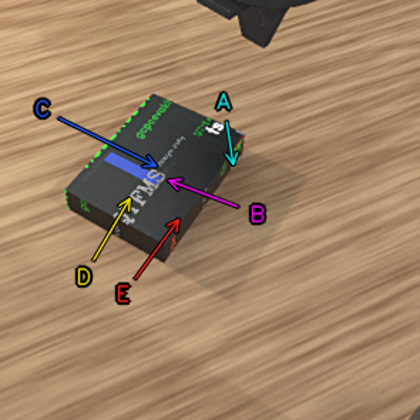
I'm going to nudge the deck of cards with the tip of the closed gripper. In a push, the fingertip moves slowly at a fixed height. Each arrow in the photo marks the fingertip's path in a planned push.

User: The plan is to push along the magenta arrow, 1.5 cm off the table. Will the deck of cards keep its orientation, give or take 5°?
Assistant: No.
